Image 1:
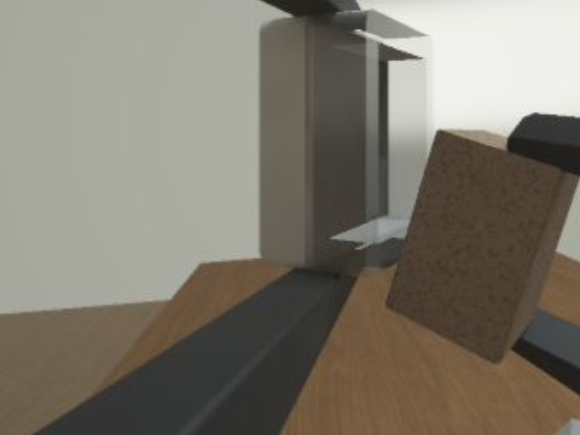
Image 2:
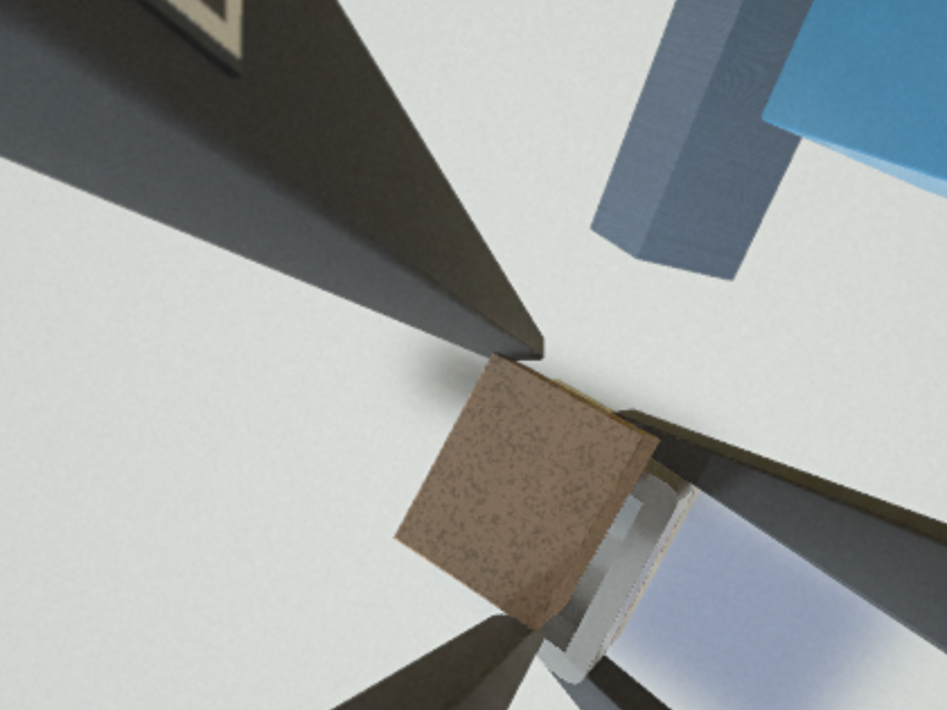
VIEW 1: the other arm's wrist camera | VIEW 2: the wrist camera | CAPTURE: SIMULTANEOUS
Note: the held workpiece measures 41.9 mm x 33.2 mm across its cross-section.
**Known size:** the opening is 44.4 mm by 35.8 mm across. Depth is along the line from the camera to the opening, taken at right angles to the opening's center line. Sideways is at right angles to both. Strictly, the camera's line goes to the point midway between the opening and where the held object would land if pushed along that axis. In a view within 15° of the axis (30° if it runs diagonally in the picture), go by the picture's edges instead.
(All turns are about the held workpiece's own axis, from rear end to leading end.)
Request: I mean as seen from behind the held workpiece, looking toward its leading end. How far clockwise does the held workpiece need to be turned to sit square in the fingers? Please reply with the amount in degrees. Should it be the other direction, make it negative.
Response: -30
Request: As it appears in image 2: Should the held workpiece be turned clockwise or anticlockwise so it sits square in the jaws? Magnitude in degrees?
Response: 30° anticlockwise
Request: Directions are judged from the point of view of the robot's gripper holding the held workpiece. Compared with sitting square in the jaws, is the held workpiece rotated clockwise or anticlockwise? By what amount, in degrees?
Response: 30° clockwise
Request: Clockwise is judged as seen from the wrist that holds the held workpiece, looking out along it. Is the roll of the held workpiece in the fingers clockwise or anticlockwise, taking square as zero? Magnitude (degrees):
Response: 30° clockwise
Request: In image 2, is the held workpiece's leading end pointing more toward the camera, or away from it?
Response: Away
